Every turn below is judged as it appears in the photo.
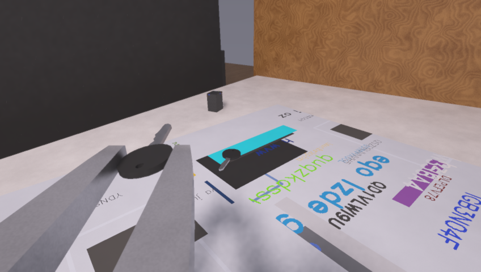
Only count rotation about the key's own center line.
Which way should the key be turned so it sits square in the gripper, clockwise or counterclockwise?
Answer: Clockwise
